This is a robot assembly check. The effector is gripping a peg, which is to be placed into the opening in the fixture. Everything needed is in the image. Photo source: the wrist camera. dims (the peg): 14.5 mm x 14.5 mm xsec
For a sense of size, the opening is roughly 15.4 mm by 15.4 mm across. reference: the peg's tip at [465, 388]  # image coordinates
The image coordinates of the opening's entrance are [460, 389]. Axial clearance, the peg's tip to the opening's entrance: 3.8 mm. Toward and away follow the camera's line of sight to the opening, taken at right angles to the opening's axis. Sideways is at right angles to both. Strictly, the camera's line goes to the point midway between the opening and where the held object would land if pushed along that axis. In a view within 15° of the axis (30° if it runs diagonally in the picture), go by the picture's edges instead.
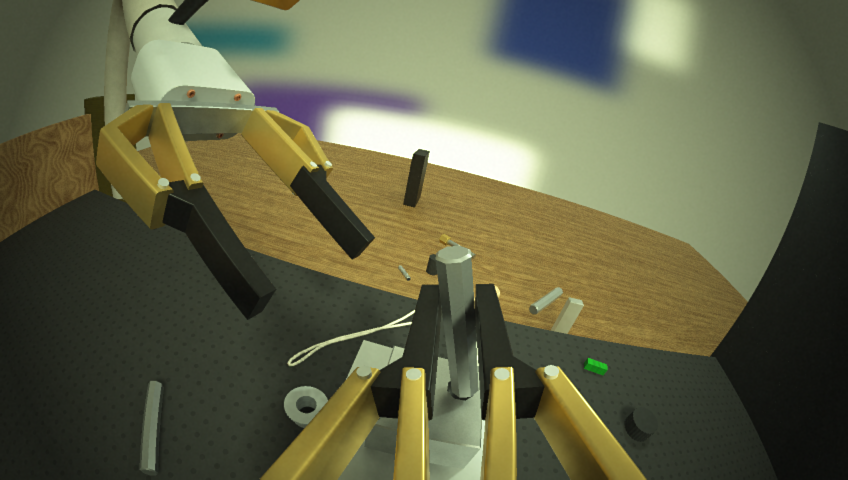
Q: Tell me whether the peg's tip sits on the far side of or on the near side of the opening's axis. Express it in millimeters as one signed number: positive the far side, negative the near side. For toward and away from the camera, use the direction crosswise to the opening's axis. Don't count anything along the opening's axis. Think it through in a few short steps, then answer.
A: Lower end at [465, 388], opening at [460, 389]
Gap along the axis ≈ 3.8 mm
Pushed straight in, it lands at [463, 392]
Its miss has a component of 1.9 px to the near side
Scale that way ≈ 1.34 px/mm
Offset = 1.9 / 1.34 = 1.4 mm
Answer: -1.4
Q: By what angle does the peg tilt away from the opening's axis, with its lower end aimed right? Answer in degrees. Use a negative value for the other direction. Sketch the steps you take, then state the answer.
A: Lower end at [465, 388]
50 mm back along its center line: [459, 320]
If it were straight, that would be at [495, 325]
The difference has a component of 35.0 px left
At about 2.15 px/mm, that's 35.0 / 2.15 = 16.3 mm
Its top leans asin(16.3 / 50) = 19° that way, so its lower end points right
Answer: 19
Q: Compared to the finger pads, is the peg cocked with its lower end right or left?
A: right
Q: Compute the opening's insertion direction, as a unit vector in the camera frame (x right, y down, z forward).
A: [-0.20, 0.87, 0.46]
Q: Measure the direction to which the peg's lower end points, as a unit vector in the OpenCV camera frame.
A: [0.13, 0.91, 0.38]
